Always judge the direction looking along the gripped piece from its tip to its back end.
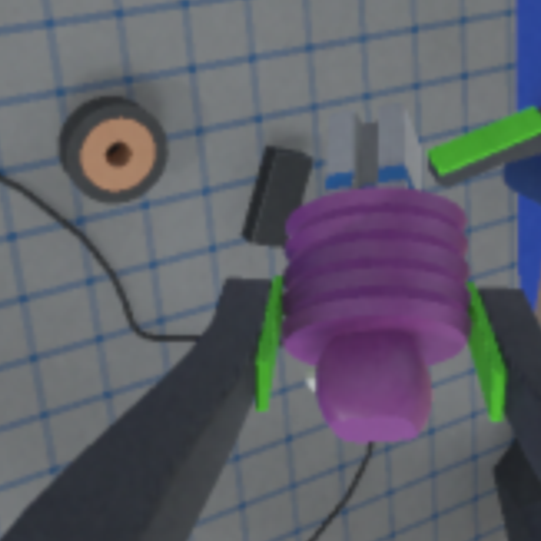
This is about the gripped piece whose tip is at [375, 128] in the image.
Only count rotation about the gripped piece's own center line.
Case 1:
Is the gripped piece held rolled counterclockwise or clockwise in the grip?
Clockwise
